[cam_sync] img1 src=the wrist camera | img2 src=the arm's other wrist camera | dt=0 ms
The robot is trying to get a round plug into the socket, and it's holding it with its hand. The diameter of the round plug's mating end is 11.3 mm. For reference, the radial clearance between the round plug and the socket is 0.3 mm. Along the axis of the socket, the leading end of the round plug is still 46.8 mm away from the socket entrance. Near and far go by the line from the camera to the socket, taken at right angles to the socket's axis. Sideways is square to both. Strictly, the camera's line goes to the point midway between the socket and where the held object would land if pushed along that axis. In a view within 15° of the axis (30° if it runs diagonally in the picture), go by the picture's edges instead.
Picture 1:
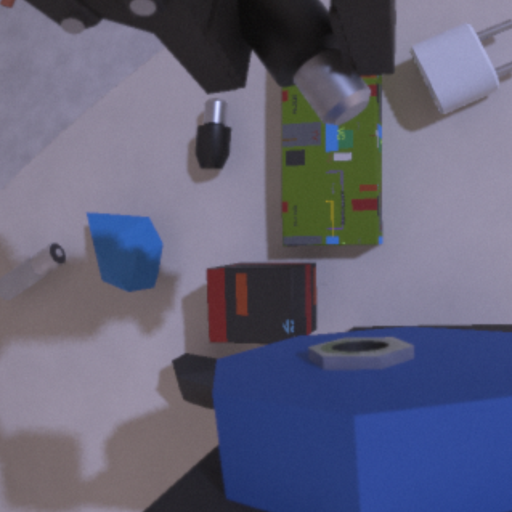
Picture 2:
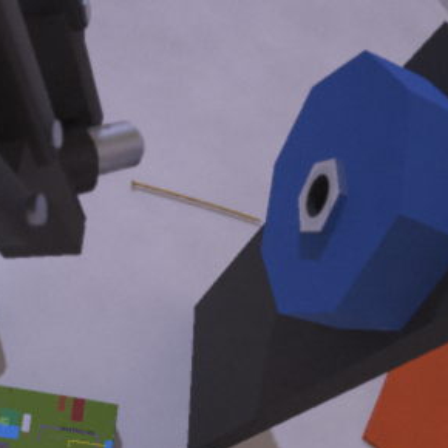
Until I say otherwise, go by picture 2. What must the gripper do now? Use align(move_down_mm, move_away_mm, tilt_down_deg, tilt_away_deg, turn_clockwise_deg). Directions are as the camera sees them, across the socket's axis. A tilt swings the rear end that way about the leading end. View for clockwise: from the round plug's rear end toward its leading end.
align(0.8, 0.3, -23, 24, 0)
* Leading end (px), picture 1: (351, 113)
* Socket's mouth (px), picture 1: (360, 346)
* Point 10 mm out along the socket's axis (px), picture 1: (357, 297)
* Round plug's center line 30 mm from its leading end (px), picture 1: (271, 5)
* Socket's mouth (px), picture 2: (317, 195)
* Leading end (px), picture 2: (135, 142)
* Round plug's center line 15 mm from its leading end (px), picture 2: (75, 156)
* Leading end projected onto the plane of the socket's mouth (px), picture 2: (319, 192)
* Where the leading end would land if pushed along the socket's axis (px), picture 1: (361, 347)
